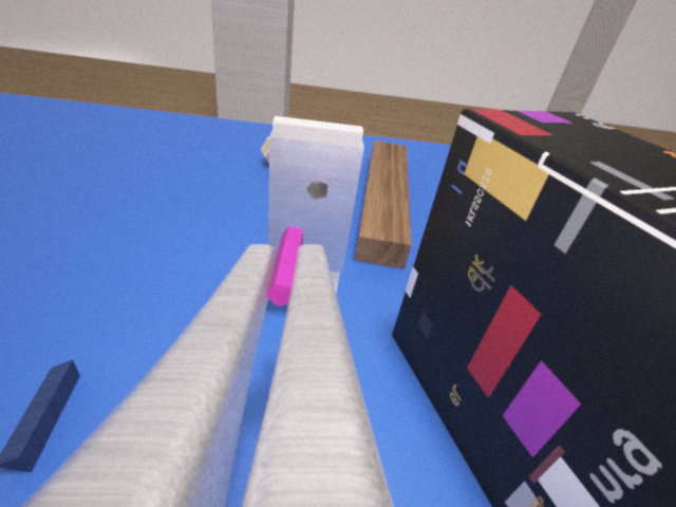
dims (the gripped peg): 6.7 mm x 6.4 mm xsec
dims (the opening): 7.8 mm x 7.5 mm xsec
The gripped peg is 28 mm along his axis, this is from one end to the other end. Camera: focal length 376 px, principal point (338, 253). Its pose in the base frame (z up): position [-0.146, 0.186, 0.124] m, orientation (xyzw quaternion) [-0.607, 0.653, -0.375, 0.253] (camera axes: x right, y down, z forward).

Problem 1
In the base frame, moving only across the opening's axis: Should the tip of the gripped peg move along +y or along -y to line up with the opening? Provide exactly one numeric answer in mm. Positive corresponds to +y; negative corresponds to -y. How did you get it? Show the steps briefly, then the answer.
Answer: Move right ≈ 6.3 mm, along [-0.12, -0.99, -0.01]
Move farther from the camera ≈ -2.4 mm, along [0.00, 0.01, -1.00]
y: 6.3 × -0.99 + -2.4 × 0.01 = -6.3 mm
Final answer: -6.3
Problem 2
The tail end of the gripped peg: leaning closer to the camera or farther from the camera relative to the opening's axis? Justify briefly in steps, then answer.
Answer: Tip at (293, 235)
20 mm back along its center line: (285, 275)
If it were straight, that would be at (287, 280)
The difference has a component of 4.7 px closer to the camera
At about 3.06 px/mm, that's 4.7 / 3.06 = 1.5 mm
Its tail end leans asin(1.5 / 20) = 4° that way, so its tip points farther from the camera
Final answer: closer
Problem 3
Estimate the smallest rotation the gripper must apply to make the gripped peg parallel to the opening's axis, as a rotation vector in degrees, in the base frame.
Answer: [-1, -4, 2]
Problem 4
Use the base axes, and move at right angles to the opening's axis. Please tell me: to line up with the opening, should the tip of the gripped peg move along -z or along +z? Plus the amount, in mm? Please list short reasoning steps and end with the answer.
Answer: Move right ≈ 6.3 mm, along [-0.12, -0.99, -0.01]
Move farther from the camera ≈ -2.4 mm, along [0.00, 0.01, -1.00]
z: 6.3 × -0.01 + -2.4 × -1.0 = 2.3 mm
Final answer: +z, 2.3 mm
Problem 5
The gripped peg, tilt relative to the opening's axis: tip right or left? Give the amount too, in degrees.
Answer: right, 2°
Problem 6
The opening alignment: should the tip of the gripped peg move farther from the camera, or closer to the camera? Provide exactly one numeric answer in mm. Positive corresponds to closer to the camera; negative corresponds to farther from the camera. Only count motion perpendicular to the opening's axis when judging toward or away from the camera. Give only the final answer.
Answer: 2.4
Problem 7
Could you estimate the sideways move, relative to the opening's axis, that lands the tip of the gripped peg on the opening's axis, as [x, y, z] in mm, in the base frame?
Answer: [-0.8, -6.3, 2.3]
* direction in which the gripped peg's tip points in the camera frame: [0.00, -0.53, 0.85]
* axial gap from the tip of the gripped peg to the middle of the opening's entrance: 25.7 mm
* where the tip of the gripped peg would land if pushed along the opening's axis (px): (299, 194)
